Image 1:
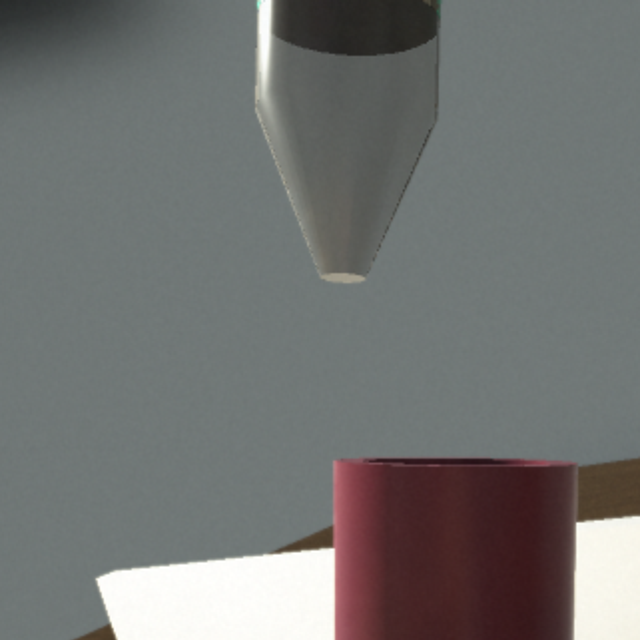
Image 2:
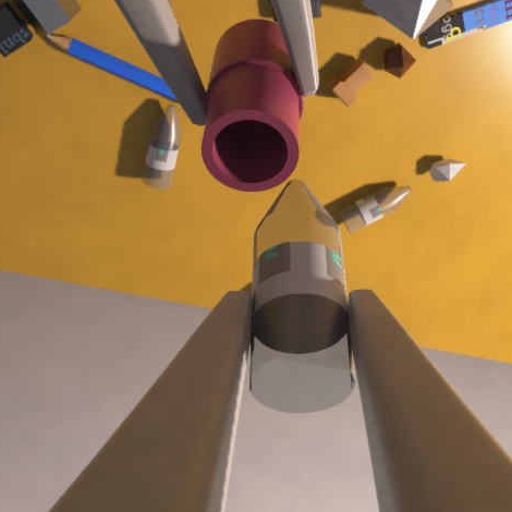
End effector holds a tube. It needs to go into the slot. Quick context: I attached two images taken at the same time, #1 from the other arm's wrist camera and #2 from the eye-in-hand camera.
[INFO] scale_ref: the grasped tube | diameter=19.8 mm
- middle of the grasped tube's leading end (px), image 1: (342, 278)
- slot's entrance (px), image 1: (456, 461)
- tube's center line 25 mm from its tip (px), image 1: (348, 49)
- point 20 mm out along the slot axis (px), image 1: (458, 275)
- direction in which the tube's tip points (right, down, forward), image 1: [-0.02, 1.00, -0.01]
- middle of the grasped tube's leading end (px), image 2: (295, 186)
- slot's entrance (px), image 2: (250, 152)
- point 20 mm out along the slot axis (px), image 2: (246, 196)
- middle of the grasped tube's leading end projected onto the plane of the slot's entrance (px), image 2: (295, 143)
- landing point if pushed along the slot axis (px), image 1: (342, 459)
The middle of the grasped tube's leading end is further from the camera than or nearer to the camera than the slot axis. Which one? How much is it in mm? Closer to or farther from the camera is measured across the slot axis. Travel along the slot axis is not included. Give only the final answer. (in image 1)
further, 2 mm
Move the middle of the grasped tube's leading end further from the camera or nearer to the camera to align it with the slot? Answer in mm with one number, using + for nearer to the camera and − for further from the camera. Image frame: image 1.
+2
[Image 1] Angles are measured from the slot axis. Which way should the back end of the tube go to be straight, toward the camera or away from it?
Toward the camera, by 6°.
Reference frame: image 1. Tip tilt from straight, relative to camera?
6° toward the camera.
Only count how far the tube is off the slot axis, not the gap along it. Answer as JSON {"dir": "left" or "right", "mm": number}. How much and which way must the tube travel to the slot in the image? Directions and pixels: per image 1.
{"dir": "right", "mm": 12}
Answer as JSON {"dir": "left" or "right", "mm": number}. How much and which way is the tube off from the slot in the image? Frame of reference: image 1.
{"dir": "left", "mm": 12}
